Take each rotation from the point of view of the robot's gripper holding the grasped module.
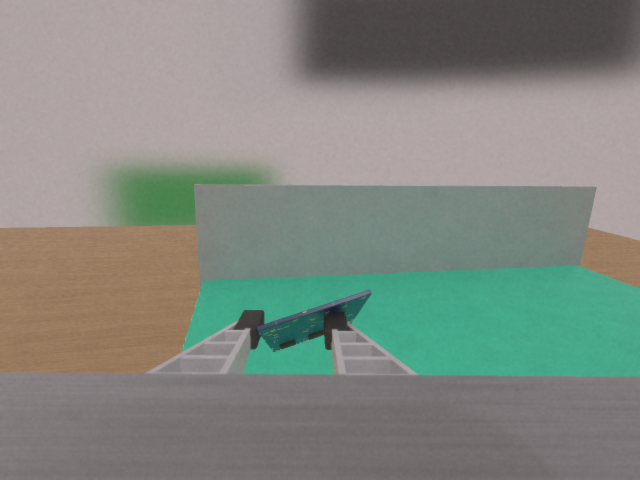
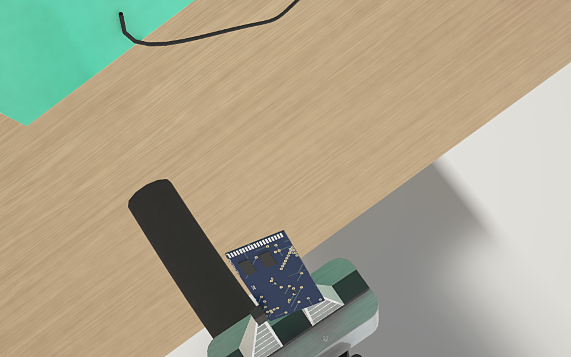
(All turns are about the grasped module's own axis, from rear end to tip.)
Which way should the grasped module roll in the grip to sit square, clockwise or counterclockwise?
Clockwise
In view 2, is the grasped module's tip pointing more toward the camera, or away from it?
Toward
